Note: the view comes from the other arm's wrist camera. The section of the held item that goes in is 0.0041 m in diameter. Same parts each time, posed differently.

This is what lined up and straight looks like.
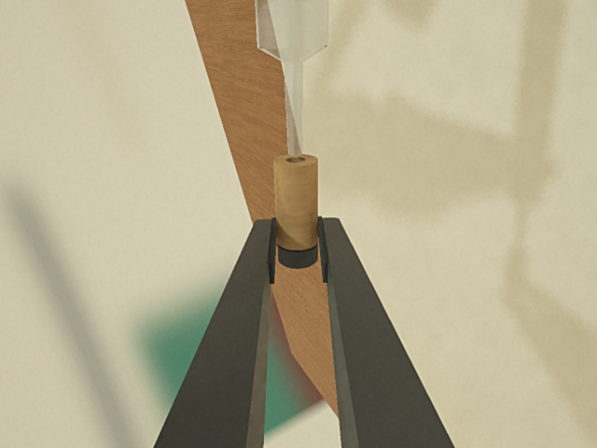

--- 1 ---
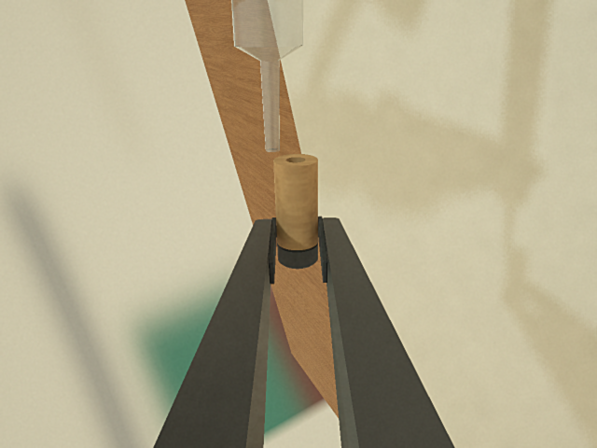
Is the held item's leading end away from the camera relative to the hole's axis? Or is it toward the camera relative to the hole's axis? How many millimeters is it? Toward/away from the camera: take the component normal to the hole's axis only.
away, 2 mm

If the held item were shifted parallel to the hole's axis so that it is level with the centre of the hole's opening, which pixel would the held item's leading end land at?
(273, 157)

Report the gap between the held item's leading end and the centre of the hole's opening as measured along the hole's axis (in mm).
2 mm

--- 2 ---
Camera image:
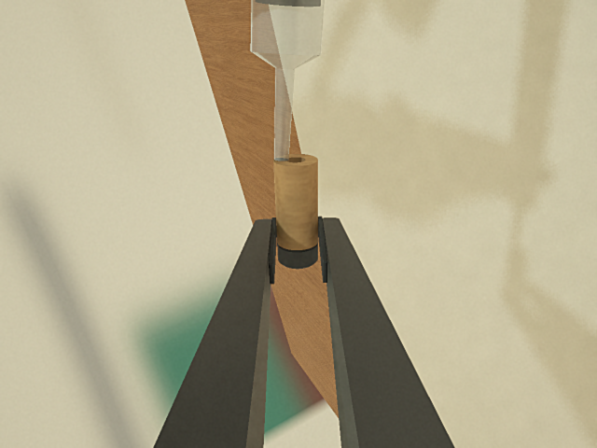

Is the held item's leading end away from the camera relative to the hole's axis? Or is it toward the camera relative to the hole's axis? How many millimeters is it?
0 mm

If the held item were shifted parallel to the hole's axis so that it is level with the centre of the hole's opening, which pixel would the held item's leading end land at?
(281, 160)

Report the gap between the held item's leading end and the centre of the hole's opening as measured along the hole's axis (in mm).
0 mm

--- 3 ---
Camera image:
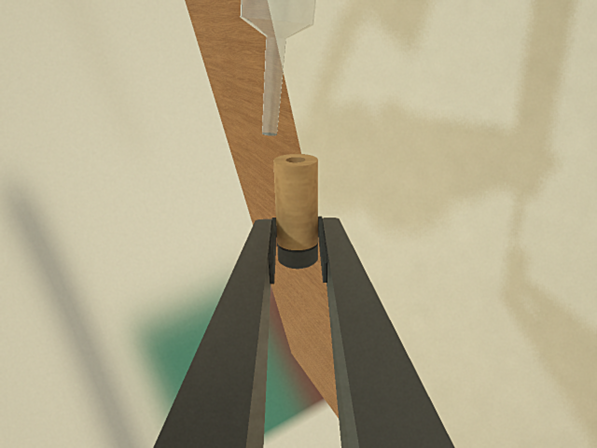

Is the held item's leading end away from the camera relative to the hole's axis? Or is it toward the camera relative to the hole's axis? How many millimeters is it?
toward, 2 mm

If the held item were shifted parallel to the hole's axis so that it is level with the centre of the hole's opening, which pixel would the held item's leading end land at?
(270, 162)

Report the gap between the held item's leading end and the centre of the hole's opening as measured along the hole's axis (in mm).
6 mm

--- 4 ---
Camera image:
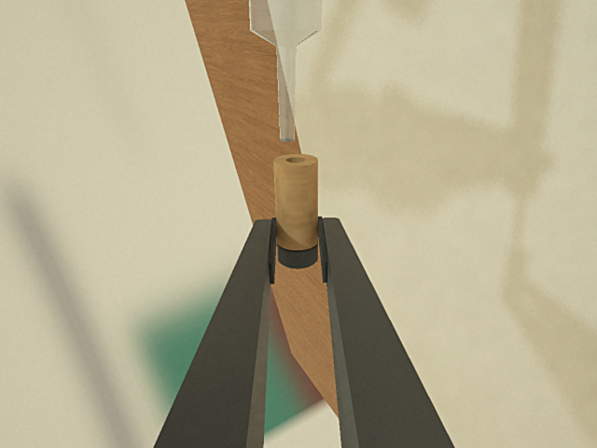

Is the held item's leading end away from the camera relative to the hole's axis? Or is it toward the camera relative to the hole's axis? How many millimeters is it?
0 mm

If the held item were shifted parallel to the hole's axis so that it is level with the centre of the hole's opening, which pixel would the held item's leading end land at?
(288, 160)

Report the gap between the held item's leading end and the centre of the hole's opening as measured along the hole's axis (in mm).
5 mm

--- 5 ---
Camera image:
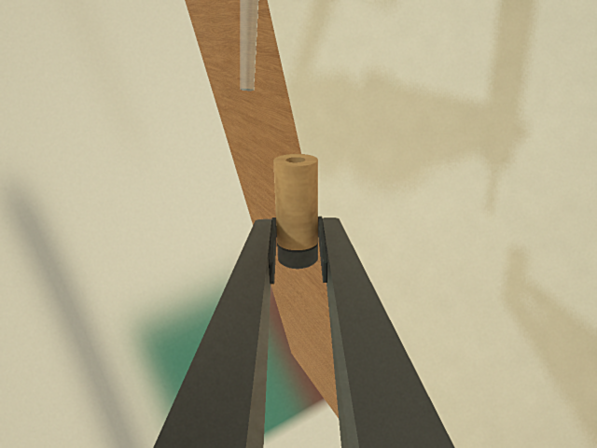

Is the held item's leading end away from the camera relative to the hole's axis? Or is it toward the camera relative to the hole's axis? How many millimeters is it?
away, 12 mm

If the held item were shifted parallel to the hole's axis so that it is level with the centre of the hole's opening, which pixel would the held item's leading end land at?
(250, 148)

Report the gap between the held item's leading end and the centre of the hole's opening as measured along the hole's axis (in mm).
14 mm

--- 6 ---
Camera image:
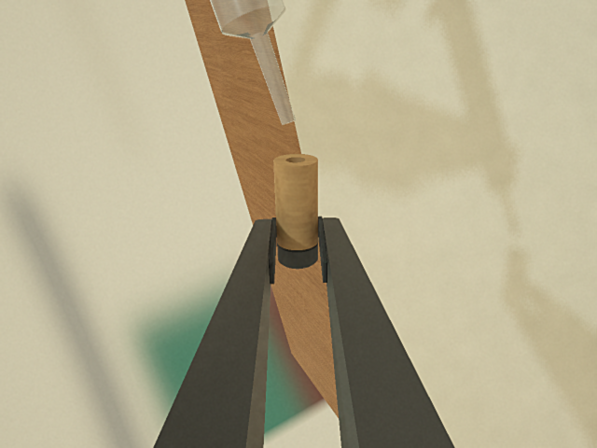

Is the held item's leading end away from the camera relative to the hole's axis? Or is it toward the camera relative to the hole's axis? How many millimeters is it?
away, 1 mm

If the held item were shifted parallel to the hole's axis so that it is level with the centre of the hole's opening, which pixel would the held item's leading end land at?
(290, 158)

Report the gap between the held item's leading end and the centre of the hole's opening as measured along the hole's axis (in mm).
8 mm

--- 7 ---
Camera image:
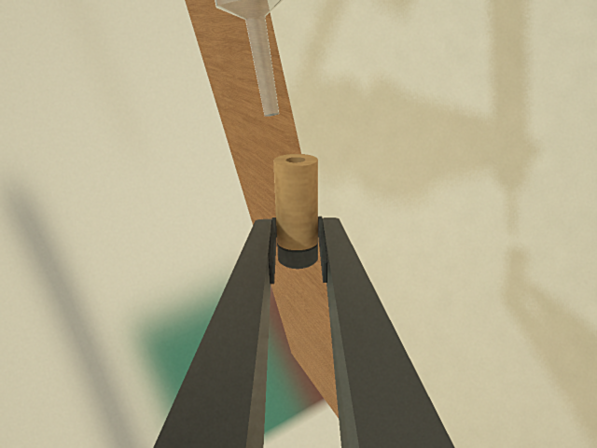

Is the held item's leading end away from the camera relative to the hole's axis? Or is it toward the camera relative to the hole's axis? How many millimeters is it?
0 mm

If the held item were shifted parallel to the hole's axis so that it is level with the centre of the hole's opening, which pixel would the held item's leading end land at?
(273, 159)

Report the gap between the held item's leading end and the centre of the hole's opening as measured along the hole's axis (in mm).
10 mm
